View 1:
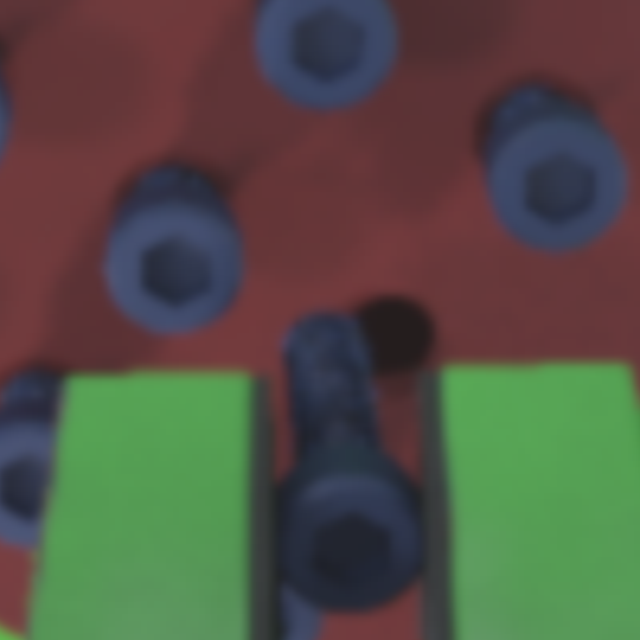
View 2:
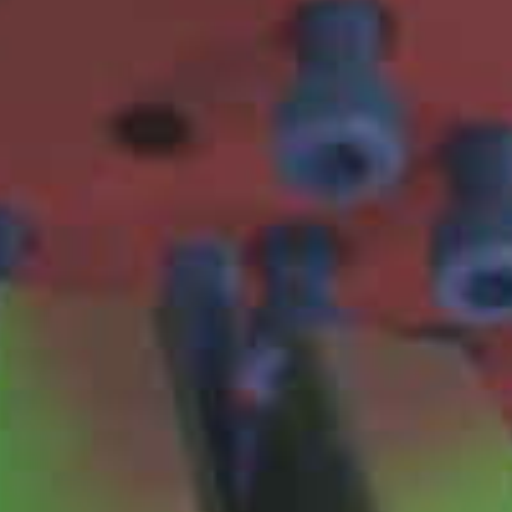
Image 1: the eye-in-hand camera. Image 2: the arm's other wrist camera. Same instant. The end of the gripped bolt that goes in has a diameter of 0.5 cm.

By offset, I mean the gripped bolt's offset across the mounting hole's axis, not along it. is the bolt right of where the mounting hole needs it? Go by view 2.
yes
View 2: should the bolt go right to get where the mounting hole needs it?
no
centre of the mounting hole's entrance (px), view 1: [391, 341]
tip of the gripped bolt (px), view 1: [323, 347]
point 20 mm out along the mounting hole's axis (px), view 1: [419, 471]
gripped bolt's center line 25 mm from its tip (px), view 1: [350, 541]
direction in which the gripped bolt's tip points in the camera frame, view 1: [-0.03, -0.34, 0.94]
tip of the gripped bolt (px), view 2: [201, 260]
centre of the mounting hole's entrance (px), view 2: [149, 141]
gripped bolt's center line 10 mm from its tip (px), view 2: [198, 380]
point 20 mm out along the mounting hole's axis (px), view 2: [136, 385]
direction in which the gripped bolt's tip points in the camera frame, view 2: [0.11, -0.81, 0.58]
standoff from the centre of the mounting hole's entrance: 7.2 mm
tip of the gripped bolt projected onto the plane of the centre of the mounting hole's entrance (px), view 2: [204, 176]
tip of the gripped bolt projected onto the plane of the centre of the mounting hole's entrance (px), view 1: [317, 305]
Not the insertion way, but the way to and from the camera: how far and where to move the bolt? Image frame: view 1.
3.1 mm farther from the camera
